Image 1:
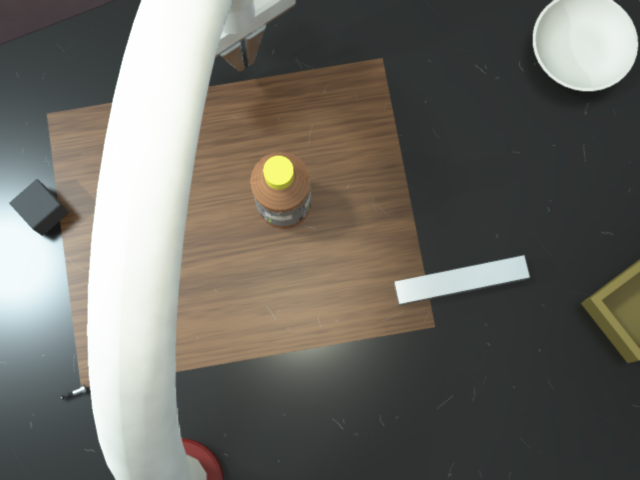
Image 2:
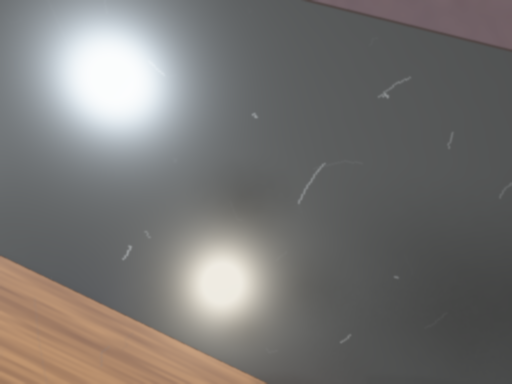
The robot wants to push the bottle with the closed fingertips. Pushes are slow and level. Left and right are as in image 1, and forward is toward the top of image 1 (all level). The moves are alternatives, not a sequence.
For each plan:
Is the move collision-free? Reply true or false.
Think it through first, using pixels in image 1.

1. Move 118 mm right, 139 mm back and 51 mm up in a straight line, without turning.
Path of the gripper's tip: (243, 62) to (357, 176)
Height above the table: 42 mm to 93 mm
Nothing is in the way.
Answer: true

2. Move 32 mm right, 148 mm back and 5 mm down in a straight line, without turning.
Path of the gripper's tip: (243, 62) to (272, 199)
Height above the table: 42 mm to 37 mm
After 110 mm, a finger hits the bottle at (262, 158).
Answer: false

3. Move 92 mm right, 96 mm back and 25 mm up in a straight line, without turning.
Path of the gripper's tip: (243, 62) to (330, 142)
Height above the table: 42 mm to 68 mm
Nothing is in the way.
Answer: true
